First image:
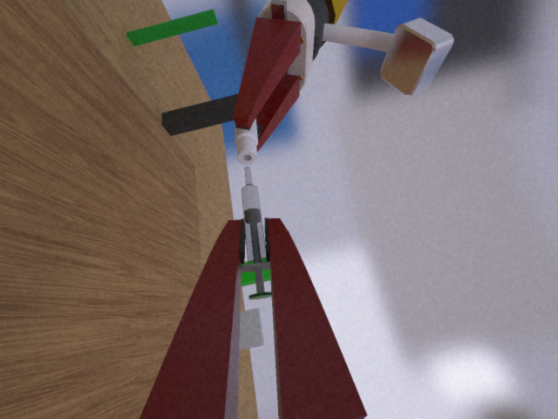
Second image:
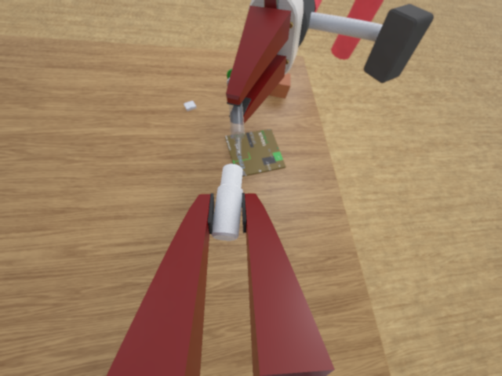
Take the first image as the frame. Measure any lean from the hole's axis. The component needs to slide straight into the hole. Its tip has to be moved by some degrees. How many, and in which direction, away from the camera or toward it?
8 degrees, away from the camera.
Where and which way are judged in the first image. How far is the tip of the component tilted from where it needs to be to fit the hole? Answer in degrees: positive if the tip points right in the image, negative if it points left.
-3°
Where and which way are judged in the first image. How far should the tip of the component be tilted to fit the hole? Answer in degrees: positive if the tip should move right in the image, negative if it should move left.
+3°
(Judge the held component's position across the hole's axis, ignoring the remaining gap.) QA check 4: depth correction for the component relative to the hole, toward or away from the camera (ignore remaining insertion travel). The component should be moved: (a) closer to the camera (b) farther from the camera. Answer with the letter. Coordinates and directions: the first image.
b
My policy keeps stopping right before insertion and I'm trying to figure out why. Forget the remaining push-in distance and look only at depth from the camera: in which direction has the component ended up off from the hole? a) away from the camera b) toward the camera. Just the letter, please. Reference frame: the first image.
b
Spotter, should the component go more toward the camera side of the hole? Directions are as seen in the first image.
No
